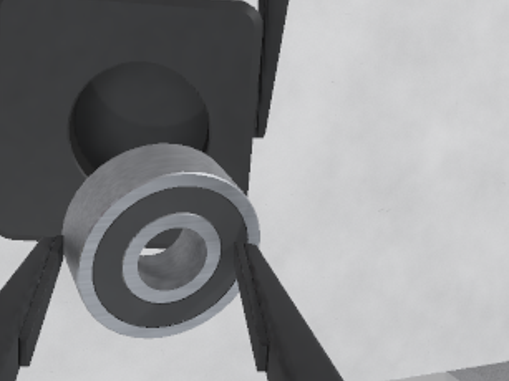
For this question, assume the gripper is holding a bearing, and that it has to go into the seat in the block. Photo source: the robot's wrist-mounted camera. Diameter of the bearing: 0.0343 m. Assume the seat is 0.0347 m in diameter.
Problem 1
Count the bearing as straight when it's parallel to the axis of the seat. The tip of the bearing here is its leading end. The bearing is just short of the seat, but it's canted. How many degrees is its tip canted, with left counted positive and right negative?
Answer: +20°

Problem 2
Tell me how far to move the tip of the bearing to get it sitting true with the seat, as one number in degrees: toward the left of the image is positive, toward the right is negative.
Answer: -20°

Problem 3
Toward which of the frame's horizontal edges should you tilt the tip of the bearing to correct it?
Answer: Toward the bottom edge

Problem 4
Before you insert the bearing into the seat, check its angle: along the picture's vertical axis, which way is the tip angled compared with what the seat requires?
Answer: Up

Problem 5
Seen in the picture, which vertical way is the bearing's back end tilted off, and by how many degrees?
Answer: Down, 13°

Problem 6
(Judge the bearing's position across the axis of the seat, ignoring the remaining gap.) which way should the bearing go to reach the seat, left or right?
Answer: left

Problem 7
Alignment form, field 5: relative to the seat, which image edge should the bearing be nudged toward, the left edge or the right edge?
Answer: Left edge

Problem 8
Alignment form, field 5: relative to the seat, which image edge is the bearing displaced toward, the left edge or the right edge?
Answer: Right edge

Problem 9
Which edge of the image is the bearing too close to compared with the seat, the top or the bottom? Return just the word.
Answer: bottom

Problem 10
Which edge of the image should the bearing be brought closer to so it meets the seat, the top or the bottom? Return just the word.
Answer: top
